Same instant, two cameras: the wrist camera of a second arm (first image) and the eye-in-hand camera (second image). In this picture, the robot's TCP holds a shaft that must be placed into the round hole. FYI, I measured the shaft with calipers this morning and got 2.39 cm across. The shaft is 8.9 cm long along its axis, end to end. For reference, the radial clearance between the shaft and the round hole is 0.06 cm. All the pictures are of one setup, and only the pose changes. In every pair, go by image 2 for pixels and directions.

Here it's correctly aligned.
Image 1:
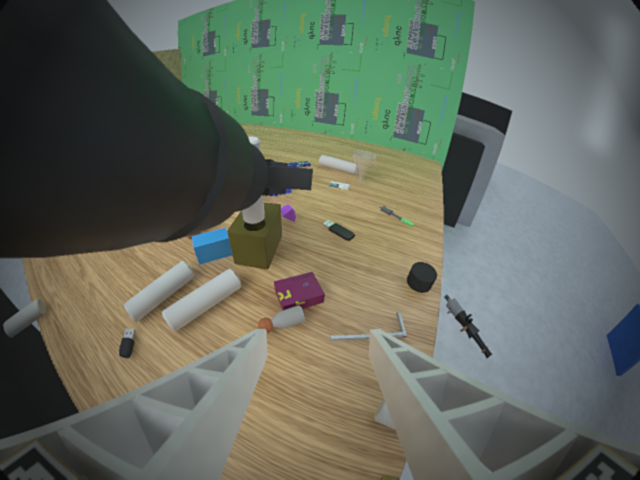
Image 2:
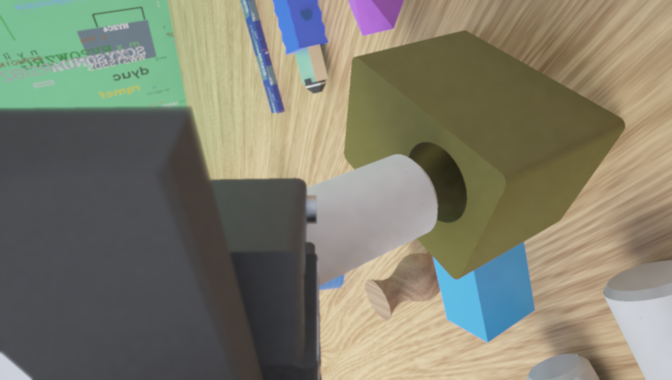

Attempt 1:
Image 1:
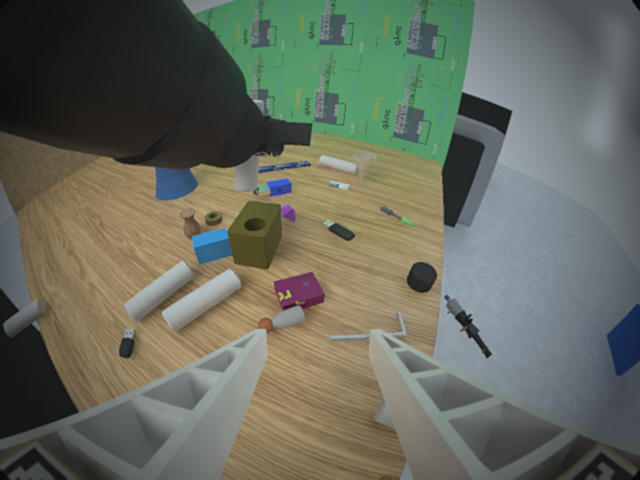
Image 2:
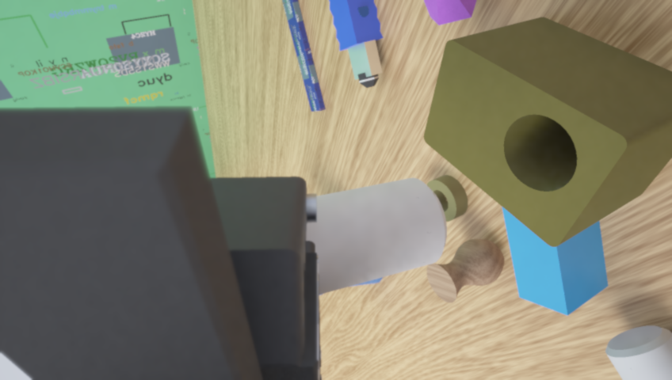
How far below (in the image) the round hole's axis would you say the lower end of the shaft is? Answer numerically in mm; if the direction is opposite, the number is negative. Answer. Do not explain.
3
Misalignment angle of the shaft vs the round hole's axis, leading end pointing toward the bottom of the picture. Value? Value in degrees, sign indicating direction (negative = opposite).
11
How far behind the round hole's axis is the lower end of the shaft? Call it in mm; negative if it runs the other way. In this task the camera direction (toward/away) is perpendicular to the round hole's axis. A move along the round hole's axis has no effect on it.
4
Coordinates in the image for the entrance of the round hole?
[537, 153]
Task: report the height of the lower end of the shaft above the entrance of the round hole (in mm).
45 mm

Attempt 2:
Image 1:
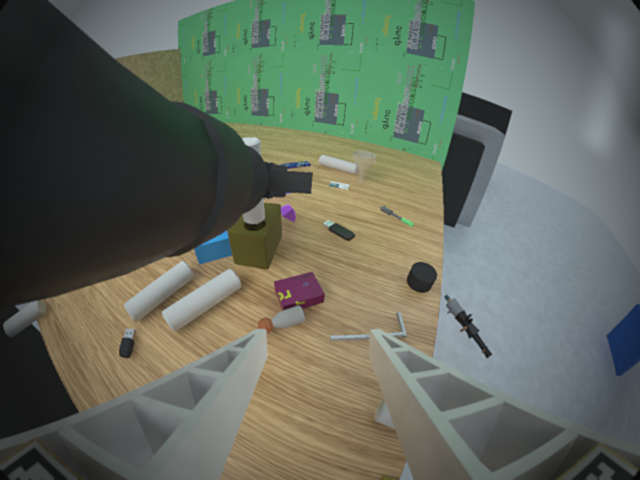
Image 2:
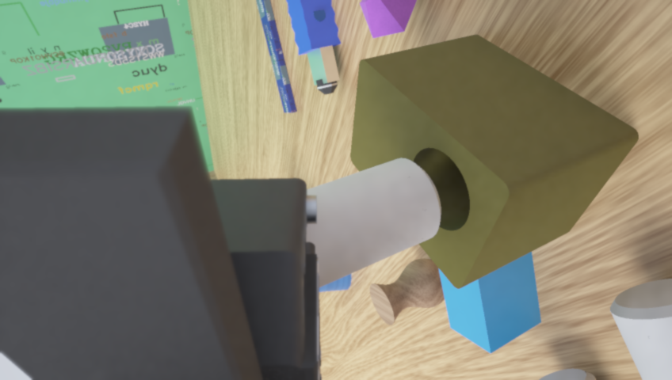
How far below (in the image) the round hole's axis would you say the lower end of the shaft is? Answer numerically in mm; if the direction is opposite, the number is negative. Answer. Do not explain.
0
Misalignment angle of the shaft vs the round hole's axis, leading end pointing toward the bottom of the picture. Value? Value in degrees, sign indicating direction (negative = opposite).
0
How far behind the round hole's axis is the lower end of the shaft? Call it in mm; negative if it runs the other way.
0
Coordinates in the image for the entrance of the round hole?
[438, 189]
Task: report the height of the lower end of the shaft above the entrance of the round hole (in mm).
7 mm

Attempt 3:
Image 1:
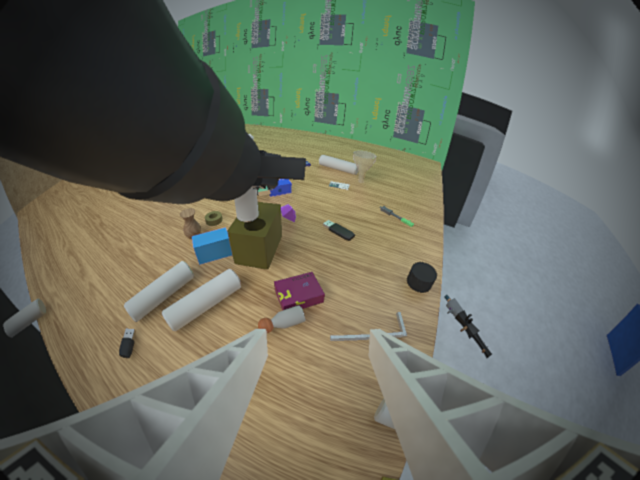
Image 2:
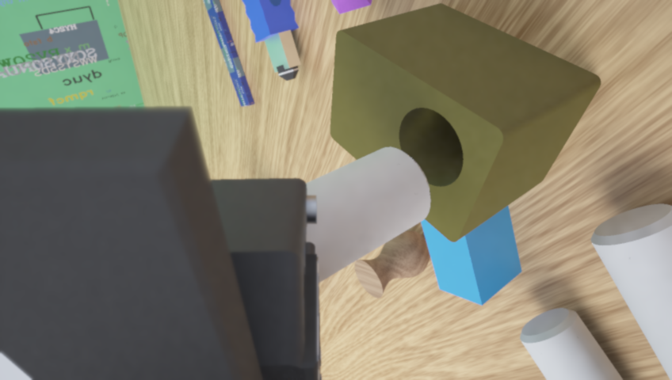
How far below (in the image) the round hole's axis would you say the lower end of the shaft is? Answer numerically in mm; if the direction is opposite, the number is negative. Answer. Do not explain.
6
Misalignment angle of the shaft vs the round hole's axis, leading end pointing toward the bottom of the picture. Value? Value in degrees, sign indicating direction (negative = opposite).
1
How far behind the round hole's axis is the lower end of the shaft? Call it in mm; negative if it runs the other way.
3
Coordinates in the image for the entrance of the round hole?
[428, 148]
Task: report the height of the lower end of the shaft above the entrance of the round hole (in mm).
12 mm

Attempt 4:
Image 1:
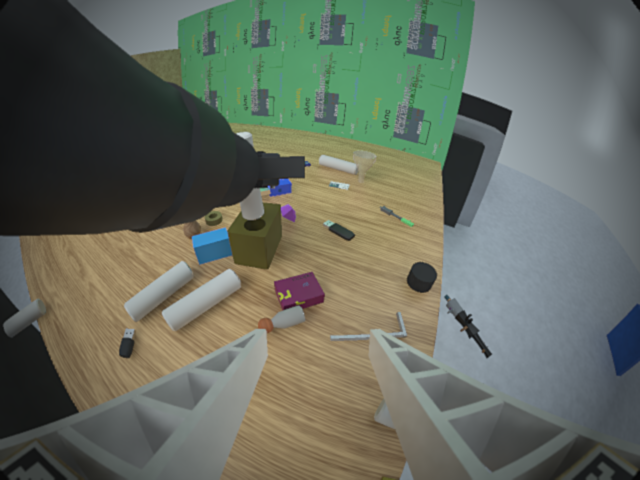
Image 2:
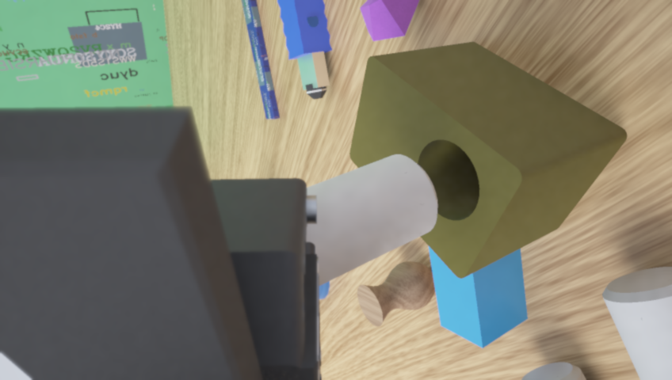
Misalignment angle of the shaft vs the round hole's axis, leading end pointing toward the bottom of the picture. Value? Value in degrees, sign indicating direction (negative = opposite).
-3
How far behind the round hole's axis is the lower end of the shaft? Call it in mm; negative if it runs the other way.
0
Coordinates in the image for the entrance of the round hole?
[445, 180]
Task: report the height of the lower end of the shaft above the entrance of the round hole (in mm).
13 mm
